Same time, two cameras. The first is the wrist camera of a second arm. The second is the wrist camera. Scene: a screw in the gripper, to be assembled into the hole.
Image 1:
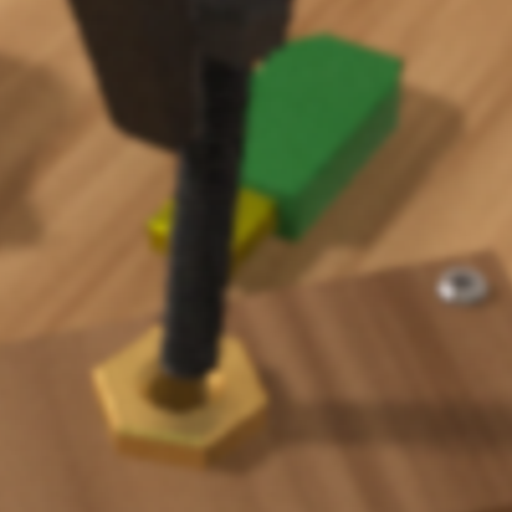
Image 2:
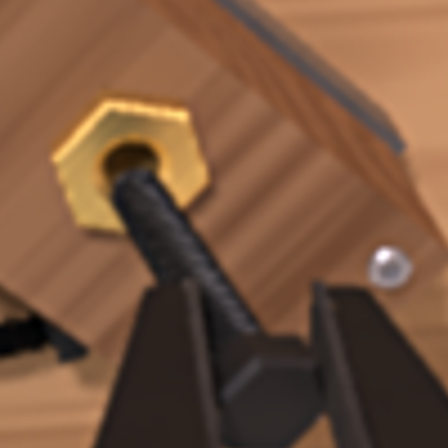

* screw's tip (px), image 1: [188, 363]
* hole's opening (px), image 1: [180, 382]
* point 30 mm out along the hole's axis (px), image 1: [176, 120]
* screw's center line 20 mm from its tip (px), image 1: [208, 174]
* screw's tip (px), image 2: [136, 193]
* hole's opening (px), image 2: [132, 172]
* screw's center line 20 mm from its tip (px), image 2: [202, 296]
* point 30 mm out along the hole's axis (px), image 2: [178, 335]
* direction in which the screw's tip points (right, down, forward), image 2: [-0.25, -0.41, 0.88]
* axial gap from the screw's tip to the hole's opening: 2.7 mm
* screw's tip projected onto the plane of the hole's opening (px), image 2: [132, 180]
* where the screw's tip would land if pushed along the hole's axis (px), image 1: [189, 385]

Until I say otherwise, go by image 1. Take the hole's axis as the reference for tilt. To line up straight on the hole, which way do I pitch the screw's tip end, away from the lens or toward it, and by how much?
Away from the lens, 8°

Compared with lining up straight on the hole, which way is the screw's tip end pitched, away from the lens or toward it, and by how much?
Toward the lens, 8°

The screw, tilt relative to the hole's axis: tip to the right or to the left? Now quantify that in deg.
5° left

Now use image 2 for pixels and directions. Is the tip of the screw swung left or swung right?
It's swung left.
